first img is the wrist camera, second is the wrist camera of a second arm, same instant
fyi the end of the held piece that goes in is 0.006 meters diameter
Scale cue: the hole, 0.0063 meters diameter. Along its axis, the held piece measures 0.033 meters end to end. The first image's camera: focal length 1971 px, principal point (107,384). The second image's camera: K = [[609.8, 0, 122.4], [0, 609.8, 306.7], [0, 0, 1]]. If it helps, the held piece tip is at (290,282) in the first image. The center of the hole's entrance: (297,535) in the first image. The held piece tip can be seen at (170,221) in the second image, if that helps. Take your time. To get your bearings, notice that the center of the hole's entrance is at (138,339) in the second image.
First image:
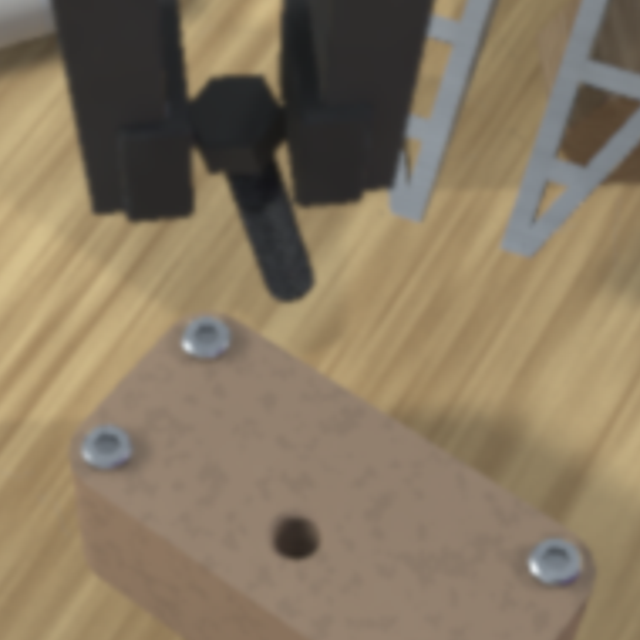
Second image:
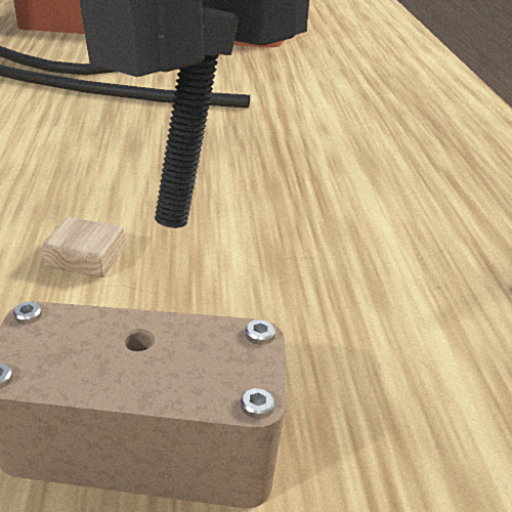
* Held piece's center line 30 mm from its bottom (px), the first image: (236,127)
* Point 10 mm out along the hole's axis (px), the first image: (299,499)
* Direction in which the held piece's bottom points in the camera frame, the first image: [0.26, 0.49, 0.83]
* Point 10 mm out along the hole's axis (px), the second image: (135,306)
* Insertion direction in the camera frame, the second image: [0.06, 0.77, 0.63]
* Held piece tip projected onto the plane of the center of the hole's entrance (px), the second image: (172,374)
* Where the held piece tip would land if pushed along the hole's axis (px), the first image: (283,445)
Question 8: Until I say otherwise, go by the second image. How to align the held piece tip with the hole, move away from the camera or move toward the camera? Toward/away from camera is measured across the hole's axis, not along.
Away
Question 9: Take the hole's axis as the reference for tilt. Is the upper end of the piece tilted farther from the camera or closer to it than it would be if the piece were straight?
farther
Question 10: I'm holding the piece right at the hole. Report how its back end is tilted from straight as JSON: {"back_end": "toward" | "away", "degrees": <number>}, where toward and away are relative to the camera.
{"back_end": "away", "degrees": 7}
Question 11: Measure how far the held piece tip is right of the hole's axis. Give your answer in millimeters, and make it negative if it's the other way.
+7
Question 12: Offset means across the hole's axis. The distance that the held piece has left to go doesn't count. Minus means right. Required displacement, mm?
7 mm
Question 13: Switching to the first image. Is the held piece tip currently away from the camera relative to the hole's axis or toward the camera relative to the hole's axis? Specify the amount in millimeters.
Away, 13 mm
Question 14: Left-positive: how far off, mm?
2 mm
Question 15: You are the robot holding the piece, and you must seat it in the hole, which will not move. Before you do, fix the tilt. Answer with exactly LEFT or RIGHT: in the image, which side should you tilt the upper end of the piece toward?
RIGHT
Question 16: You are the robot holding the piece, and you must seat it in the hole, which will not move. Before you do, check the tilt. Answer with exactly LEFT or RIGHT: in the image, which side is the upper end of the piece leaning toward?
LEFT
